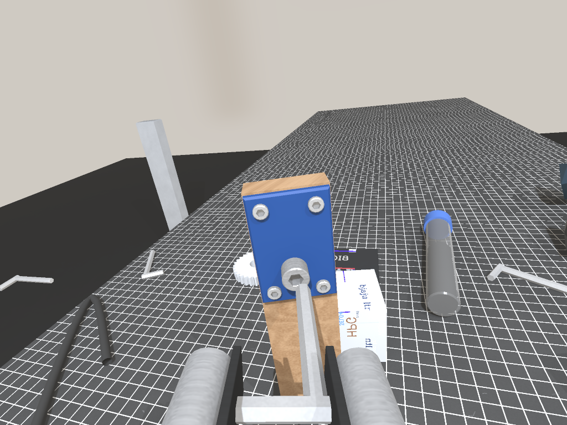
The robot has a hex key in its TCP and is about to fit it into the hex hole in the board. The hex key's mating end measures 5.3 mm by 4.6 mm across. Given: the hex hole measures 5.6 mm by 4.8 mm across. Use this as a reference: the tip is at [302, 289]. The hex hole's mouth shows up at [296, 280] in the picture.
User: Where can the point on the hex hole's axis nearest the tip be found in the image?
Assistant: [296, 285]
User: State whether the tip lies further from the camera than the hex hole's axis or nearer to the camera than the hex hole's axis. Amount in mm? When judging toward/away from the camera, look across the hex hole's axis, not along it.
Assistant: Further, 2.0 mm
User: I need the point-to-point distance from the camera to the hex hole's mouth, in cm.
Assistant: 11.6 cm
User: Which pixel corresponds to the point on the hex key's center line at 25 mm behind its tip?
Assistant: [308, 336]
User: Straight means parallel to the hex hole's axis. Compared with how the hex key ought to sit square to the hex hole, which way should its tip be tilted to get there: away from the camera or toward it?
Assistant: Toward it
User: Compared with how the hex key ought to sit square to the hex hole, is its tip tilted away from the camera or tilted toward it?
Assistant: Away from the camera
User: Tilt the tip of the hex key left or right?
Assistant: Left
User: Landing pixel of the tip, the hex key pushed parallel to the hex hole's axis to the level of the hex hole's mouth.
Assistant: [301, 284]
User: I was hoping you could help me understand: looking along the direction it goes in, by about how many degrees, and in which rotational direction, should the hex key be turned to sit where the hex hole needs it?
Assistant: 7° counterclockwise
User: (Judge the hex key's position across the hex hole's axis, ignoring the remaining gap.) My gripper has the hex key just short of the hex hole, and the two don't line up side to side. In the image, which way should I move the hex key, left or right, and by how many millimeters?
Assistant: Left, 1.9 mm
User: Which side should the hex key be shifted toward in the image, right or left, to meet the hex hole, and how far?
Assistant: Left, 1.9 mm
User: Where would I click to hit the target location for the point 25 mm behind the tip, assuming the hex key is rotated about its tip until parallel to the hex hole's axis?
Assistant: [312, 344]
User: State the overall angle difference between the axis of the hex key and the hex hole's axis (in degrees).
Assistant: 7 degrees
